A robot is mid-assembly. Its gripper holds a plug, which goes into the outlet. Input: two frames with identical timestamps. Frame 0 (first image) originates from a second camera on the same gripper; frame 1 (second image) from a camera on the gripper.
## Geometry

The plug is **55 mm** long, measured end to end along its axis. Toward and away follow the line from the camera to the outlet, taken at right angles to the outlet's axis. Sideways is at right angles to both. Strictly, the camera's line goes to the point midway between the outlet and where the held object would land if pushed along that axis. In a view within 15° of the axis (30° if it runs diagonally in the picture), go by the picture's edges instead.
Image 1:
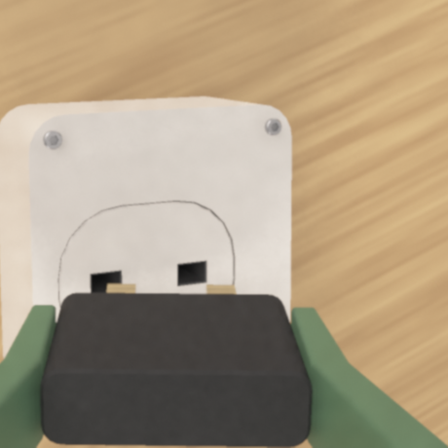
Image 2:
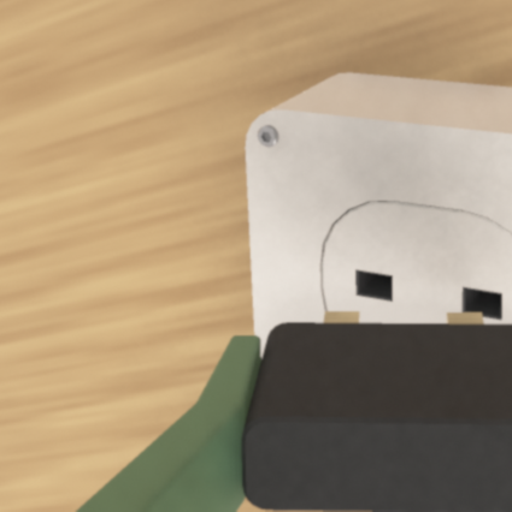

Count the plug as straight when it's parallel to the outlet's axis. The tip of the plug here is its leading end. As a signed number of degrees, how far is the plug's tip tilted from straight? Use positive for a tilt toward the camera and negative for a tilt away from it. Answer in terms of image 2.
-18°

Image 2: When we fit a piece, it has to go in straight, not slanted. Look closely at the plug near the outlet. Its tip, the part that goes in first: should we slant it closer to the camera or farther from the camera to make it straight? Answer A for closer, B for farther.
A

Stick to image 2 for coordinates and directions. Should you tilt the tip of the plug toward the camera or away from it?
toward

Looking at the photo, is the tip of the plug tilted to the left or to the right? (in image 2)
To the left.

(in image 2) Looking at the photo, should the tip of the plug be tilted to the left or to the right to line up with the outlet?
To the right.
